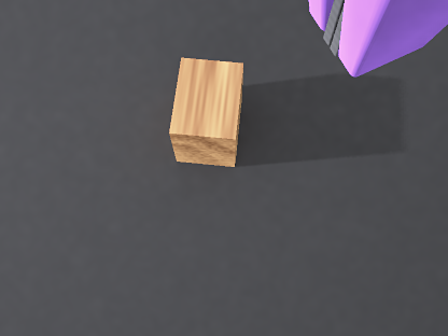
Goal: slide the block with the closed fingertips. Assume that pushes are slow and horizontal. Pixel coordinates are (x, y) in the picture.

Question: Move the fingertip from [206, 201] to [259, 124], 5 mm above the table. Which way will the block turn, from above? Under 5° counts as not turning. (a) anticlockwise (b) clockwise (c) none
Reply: a
